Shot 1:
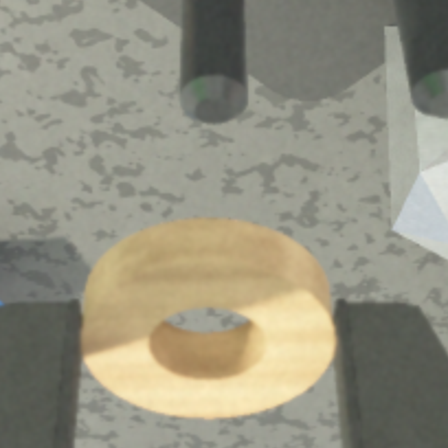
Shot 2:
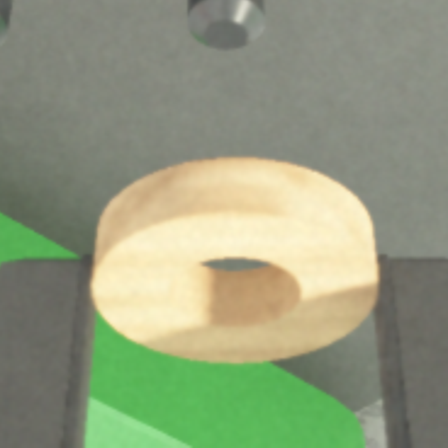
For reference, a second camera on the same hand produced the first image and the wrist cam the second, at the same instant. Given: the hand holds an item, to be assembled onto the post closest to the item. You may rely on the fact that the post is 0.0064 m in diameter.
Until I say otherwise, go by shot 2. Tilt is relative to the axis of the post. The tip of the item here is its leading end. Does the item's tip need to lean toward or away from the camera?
It needs to lean away from the camera.

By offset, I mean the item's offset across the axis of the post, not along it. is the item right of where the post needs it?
yes
